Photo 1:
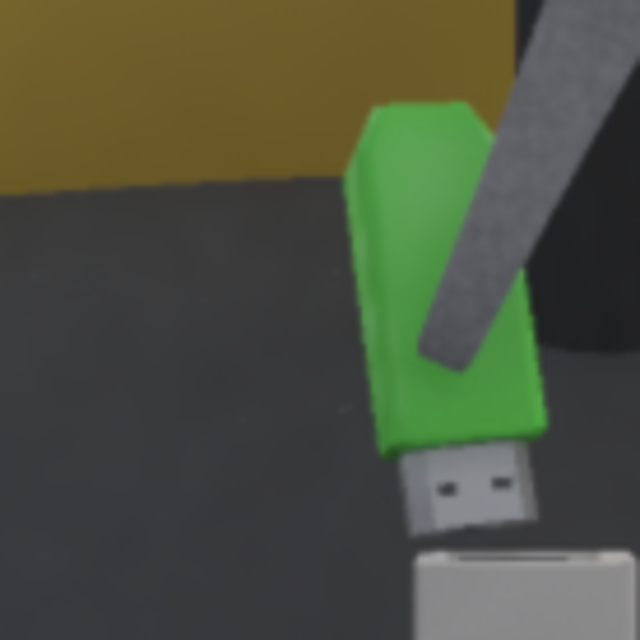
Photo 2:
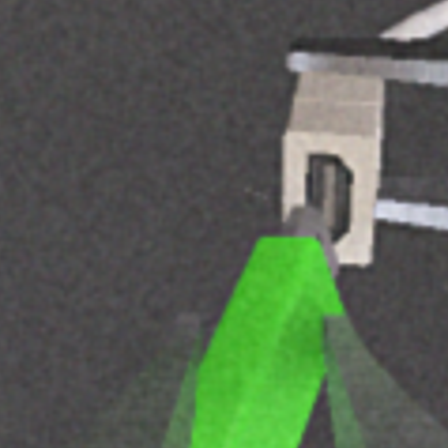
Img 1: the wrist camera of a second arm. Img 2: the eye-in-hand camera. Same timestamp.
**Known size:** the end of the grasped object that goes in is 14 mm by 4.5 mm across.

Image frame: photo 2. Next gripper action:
Swing the grasped object's back end 9 degrees to the right and 9 degrees nearer to the camera, pivoting on its leading end. Turn it 16 degrees clockwise, as seen from its back end. Shift the grasped object 0.5 mm to the right and 5.4 mm nearer to the camera. Then push it straight in.
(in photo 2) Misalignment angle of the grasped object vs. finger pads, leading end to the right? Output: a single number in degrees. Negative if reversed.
17
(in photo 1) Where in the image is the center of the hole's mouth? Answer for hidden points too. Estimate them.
(524, 557)
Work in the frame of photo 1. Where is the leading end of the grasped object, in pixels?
(475, 528)
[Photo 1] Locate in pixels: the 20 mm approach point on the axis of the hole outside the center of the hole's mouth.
(523, 371)
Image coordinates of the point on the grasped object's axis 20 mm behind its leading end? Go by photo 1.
(449, 350)
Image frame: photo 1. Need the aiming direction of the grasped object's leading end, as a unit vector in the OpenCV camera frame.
[0.15, 0.99, -0.06]
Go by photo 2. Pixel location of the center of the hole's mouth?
(328, 200)
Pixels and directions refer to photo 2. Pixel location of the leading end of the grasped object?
(318, 239)
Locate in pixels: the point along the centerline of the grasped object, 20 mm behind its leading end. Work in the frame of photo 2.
(280, 330)
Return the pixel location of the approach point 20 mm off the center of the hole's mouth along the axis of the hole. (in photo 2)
(316, 277)
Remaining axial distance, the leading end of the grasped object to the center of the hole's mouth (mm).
3.1 mm
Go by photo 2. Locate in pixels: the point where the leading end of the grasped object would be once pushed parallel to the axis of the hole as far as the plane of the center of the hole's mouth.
(320, 228)
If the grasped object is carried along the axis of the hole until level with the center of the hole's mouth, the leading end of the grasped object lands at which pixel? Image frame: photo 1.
(475, 557)
